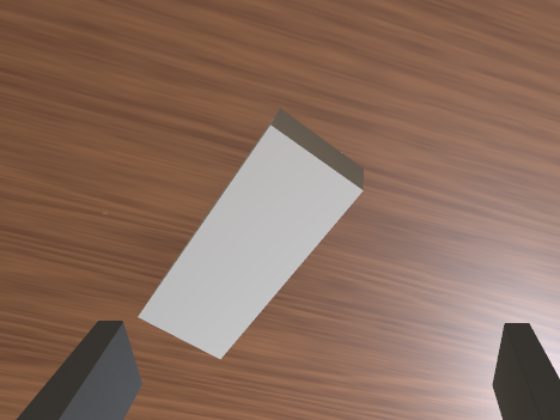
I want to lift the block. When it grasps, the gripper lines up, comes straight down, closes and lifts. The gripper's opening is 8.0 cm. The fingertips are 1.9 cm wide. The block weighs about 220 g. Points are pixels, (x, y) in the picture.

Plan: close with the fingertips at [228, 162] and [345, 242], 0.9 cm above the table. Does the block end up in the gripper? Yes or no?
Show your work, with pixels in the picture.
Way in: clear.
The fingers overlap it by 2.1 cm from their tips.
Width at the pads: 5.5 cm
Once gripped, the pads press on it head-on.
Weight: about 220 g
Center of mass: [247, 244], 3.4 cm horizontally from the middle of where it's gripped
The pads can hold that.
Answer: Yes
